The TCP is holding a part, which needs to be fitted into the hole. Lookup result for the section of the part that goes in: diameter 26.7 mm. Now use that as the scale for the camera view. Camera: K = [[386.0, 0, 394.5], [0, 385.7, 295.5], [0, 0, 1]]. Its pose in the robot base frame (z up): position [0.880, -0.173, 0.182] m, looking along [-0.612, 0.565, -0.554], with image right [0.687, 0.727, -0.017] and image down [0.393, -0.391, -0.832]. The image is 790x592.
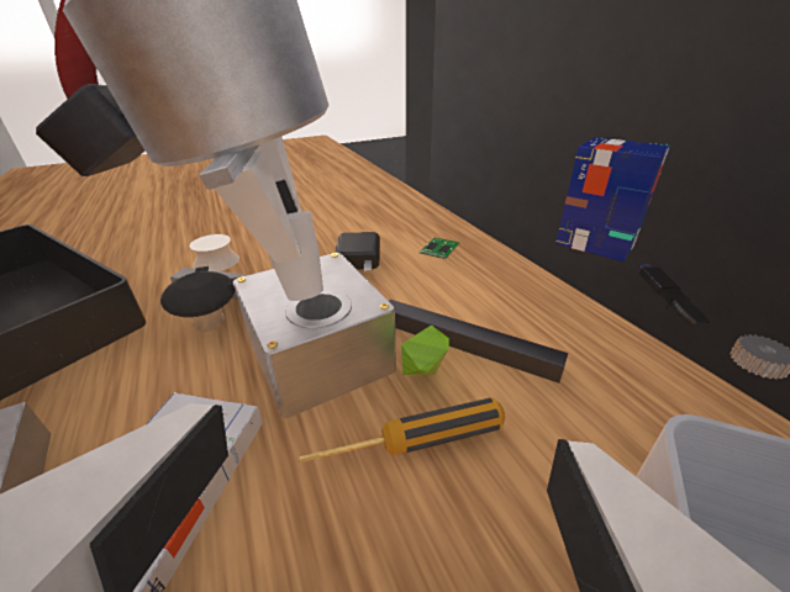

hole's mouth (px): [318, 306]
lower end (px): [305, 293]
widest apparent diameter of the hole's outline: 47 px
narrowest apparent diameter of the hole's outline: 26 px
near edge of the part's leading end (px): [305, 299]
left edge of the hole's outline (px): [295, 310]
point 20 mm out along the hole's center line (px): [314, 277]
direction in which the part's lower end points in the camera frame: [0.17, 0.92, 0.35]
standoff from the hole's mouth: 8.9 mm
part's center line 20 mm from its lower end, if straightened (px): [300, 263]
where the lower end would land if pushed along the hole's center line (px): [307, 306]

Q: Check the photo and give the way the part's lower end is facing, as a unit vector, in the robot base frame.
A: [0.27, -0.04, -0.96]

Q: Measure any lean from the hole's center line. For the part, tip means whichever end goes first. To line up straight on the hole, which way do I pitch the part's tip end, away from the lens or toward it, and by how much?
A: Away from the lens, 15°

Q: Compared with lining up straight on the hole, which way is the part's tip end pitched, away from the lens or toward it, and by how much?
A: Toward the lens, 15°

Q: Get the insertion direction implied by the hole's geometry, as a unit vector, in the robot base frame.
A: [0.00, 0.00, -1.00]

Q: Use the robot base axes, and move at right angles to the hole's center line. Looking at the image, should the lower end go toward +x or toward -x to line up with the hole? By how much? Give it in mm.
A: +x, 4.8 mm

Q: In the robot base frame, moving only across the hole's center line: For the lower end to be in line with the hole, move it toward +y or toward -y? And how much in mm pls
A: +y, 4.5 mm

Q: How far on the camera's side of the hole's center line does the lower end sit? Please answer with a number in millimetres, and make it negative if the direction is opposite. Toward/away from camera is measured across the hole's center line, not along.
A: -2.1

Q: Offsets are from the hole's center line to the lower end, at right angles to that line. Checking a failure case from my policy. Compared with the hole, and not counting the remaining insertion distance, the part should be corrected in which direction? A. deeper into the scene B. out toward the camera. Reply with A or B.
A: B

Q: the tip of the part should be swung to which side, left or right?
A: left
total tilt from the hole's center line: 16°
